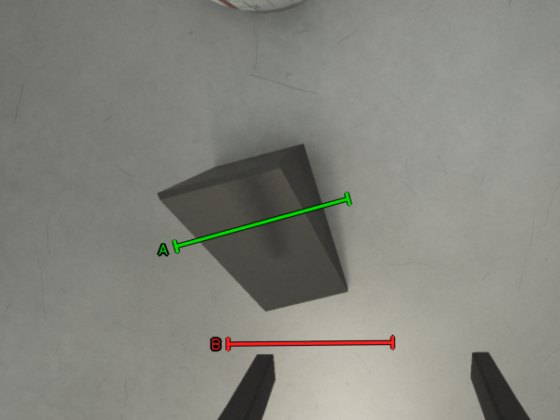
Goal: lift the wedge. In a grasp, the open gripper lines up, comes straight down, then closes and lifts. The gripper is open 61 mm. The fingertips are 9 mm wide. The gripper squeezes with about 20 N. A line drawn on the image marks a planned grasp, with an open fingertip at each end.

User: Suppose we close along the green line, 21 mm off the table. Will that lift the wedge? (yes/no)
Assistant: yes
